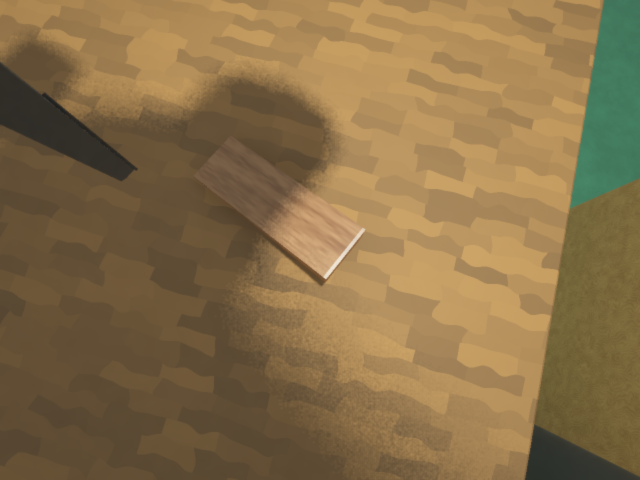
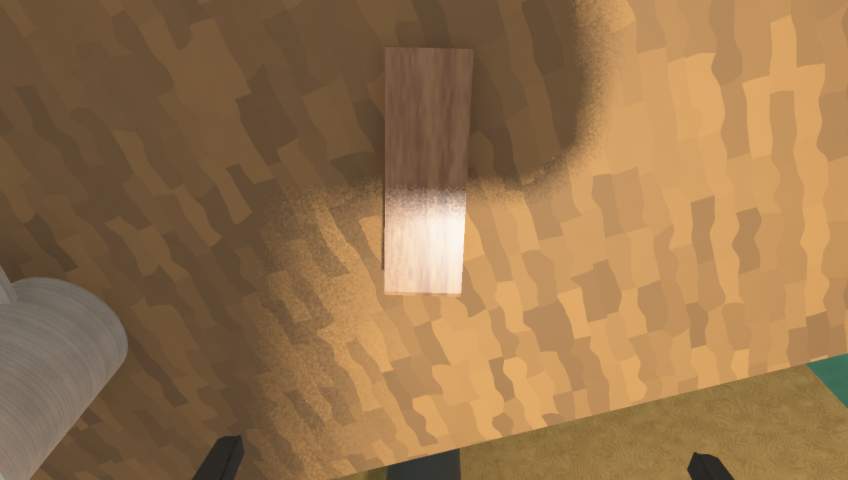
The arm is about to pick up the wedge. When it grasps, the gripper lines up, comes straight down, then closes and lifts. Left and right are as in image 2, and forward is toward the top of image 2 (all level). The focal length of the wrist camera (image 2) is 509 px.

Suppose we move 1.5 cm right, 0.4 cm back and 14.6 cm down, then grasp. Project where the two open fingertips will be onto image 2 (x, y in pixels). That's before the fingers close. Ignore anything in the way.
[378, 201] and [587, 208]

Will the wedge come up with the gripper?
Yes

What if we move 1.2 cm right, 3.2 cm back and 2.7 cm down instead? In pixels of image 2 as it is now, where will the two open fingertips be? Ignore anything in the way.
[331, 443] and [664, 455]

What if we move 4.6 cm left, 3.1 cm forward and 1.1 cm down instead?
[29, 299] and [488, 315]

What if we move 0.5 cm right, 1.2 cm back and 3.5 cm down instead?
[307, 375] and [647, 388]

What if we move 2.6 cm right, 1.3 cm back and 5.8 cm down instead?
[383, 332] and [682, 343]
